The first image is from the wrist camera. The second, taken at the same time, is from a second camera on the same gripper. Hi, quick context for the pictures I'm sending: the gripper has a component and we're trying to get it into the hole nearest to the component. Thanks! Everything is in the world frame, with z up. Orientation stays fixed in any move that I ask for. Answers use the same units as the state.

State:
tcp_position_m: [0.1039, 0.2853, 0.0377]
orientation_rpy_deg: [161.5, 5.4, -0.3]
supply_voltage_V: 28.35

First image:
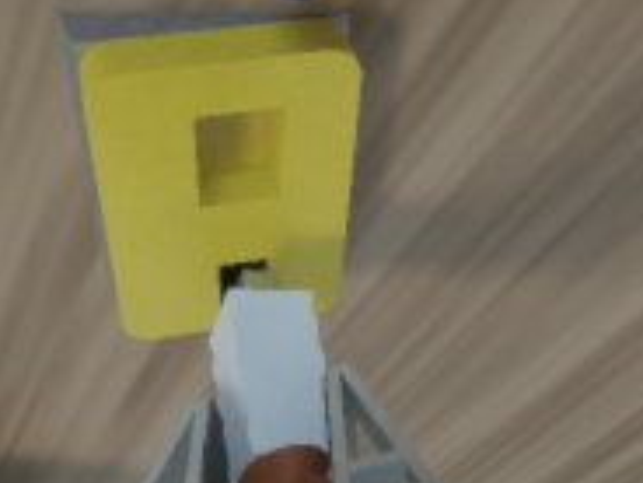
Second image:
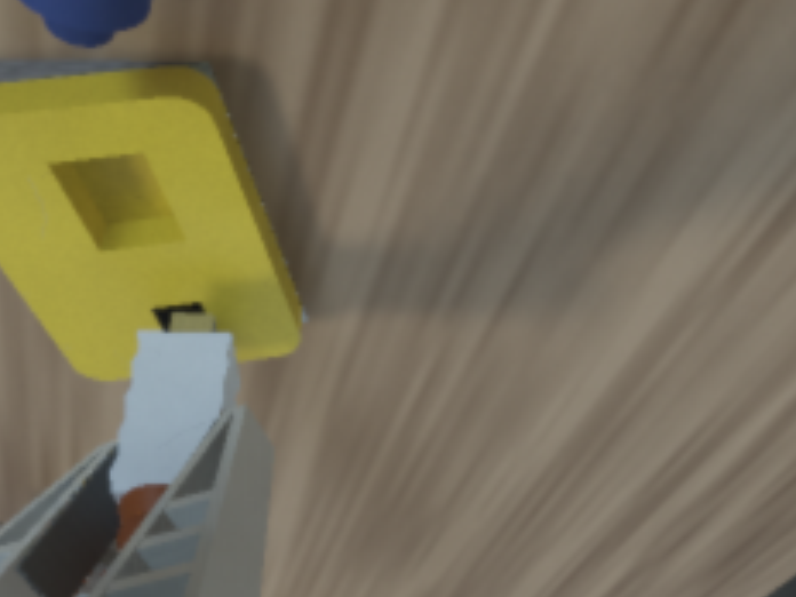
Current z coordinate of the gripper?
0.0377 m
